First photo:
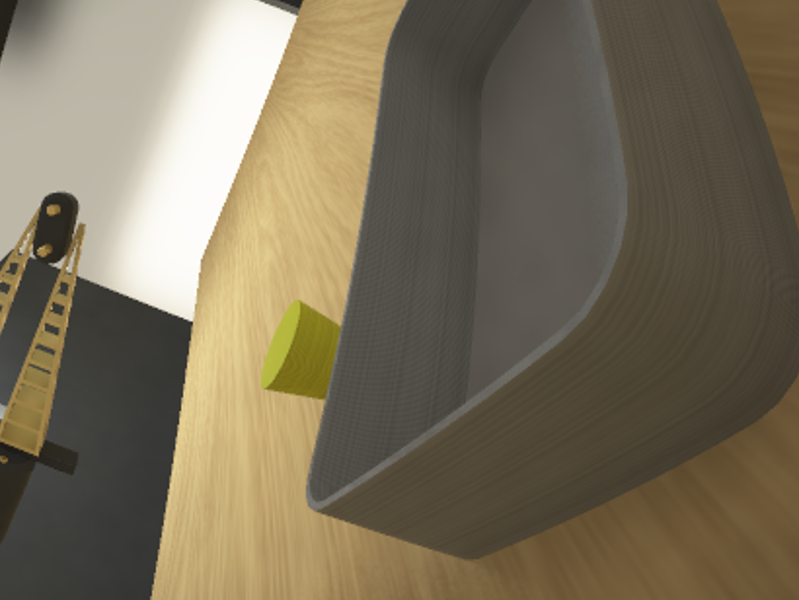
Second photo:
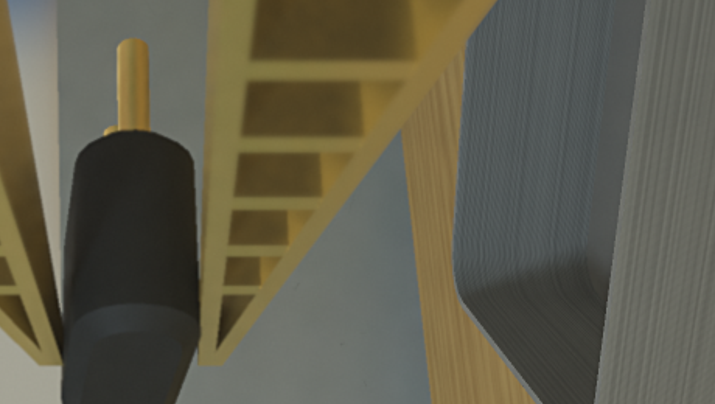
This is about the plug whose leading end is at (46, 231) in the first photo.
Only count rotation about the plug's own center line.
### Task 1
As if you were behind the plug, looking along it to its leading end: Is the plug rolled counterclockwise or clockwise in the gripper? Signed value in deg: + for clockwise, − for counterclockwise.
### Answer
9
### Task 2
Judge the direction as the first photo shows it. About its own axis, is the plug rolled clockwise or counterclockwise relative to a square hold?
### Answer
Counterclockwise
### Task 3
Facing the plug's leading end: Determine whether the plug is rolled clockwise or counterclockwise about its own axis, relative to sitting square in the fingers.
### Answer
Counterclockwise
